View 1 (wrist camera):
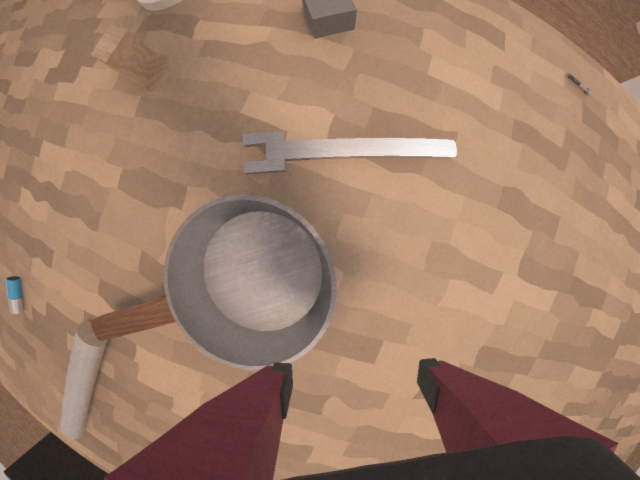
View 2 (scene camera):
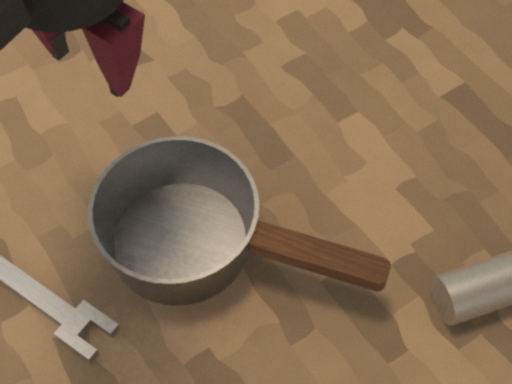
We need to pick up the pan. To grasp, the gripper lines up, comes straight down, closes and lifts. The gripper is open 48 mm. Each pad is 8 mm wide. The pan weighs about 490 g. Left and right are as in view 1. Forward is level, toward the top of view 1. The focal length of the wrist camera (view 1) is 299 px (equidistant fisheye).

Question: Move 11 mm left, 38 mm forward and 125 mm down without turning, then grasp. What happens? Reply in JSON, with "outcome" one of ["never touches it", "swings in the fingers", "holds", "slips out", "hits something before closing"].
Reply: {"outcome": "swings in the fingers"}

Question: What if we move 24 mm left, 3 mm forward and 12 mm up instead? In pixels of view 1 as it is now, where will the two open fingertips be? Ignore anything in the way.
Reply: (221, 379) and (360, 384)

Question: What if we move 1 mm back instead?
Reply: (293, 377) and (418, 374)

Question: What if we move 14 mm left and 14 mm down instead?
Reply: (264, 356) and (376, 356)

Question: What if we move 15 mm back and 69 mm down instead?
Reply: (306, 338) and (385, 337)
